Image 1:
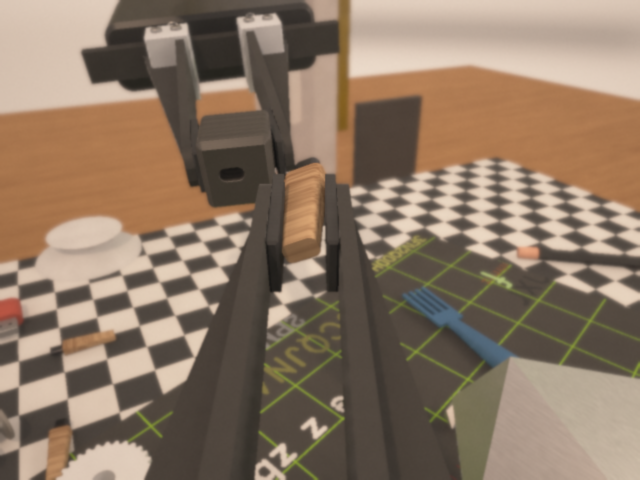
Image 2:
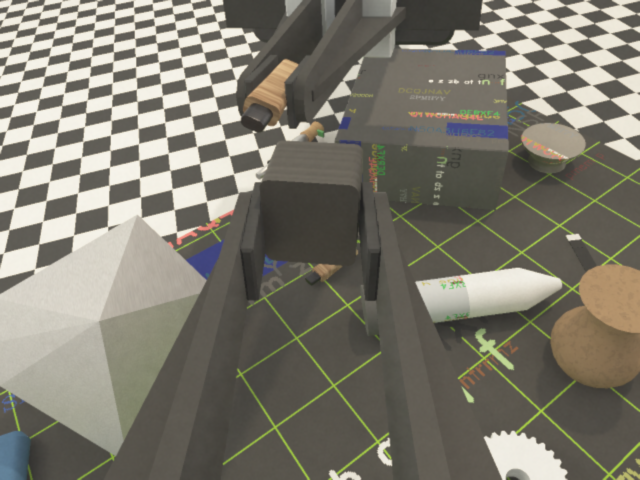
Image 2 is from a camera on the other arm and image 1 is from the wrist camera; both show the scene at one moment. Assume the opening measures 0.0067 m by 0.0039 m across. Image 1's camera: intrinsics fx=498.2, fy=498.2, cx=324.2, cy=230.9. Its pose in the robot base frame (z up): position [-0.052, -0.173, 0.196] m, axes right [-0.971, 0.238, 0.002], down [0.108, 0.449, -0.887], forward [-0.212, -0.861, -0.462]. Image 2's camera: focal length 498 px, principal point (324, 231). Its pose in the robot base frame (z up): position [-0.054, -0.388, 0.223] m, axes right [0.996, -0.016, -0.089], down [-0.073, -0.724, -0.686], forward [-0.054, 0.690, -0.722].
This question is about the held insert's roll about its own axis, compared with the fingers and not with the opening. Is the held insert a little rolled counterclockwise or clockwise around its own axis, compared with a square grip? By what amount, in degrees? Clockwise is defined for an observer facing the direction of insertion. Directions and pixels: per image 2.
counterclockwise, 22°
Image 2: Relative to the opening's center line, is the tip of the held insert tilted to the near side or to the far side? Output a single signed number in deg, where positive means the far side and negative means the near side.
5
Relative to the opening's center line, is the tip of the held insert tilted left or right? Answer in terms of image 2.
left
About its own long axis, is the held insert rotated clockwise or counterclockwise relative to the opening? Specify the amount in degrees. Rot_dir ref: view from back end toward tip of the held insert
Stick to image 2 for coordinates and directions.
counterclockwise, 19°
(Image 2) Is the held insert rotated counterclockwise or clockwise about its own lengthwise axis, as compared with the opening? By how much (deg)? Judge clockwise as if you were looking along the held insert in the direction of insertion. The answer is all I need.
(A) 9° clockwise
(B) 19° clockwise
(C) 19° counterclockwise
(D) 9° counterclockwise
C
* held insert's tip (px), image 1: (307, 165)
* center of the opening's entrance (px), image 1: (231, 174)
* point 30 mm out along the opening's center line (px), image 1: (228, 244)
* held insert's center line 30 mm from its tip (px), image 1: (302, 236)
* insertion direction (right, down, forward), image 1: [-0.12, -0.60, 0.79]
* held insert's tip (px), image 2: (252, 124)
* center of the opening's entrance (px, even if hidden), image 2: (327, 176)
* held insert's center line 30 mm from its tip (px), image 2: (287, 75)
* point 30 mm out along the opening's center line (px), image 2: (338, 120)
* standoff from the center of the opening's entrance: 11.1 mm
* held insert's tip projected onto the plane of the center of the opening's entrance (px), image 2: (240, 145)
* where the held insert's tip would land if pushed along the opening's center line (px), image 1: (303, 144)
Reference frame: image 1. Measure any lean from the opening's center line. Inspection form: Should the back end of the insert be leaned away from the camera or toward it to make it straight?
The back end should be leaned 2° away from the camera.
